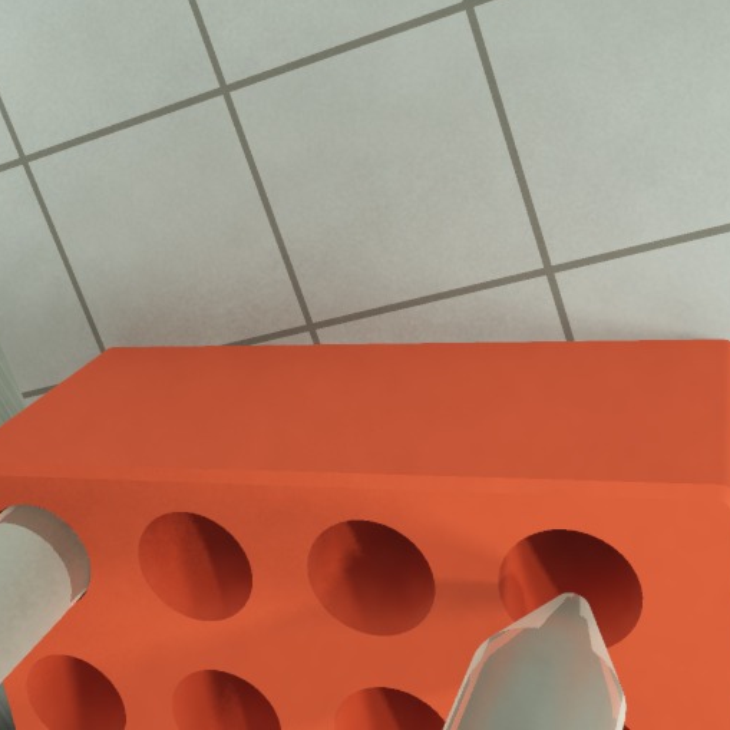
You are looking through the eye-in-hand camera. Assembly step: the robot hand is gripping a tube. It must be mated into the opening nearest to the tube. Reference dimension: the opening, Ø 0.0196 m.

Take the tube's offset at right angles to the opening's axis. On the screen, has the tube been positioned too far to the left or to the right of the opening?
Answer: It has been positioned too far to the right.
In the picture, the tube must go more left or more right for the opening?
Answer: More left
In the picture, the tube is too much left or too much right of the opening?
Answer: Too much right
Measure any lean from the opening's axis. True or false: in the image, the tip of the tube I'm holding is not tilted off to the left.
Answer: True
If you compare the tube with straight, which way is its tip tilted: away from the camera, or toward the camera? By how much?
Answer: Toward the camera, 2.9 degrees
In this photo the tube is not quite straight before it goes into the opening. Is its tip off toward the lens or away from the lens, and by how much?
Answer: Toward the lens, 2.9°
